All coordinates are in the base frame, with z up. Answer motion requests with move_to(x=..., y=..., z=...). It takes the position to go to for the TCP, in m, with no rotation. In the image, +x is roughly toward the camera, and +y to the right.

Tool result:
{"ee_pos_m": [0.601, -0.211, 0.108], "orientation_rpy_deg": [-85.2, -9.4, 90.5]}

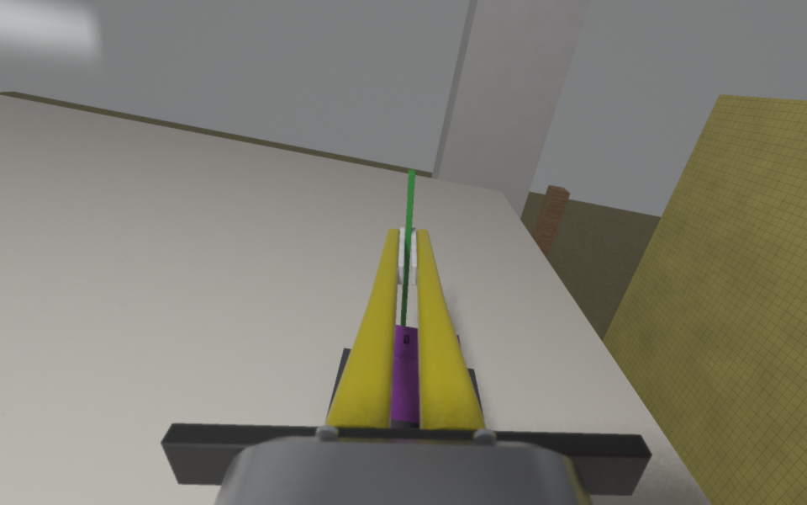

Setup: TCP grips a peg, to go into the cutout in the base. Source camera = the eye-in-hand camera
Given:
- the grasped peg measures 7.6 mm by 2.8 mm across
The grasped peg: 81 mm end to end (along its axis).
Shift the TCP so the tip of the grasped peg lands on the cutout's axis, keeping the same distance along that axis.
move_to(x=0.603, y=-0.208, z=0.108)
